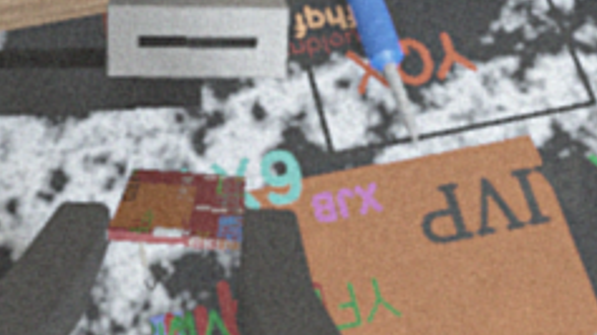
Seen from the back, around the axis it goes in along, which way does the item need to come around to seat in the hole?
Counterclockwise

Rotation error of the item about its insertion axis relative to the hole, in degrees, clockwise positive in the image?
+3

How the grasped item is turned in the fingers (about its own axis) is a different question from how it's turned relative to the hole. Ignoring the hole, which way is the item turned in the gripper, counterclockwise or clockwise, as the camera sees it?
It's turned clockwise in the gripper.

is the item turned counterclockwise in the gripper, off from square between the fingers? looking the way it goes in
no

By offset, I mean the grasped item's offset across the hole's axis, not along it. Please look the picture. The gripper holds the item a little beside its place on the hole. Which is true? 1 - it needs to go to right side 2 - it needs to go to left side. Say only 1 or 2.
1

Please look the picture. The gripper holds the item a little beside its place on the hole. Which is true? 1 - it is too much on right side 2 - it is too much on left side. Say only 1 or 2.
2

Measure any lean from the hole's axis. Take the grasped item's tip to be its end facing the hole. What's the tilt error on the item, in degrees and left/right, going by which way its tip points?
4° right

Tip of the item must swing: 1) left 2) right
1

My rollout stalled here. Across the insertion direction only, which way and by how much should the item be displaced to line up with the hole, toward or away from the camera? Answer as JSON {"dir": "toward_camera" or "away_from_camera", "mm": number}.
{"dir": "toward_camera", "mm": 29}

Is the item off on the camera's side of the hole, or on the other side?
the other side

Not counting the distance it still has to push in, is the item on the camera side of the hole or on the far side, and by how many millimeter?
On the far side, 29 mm.
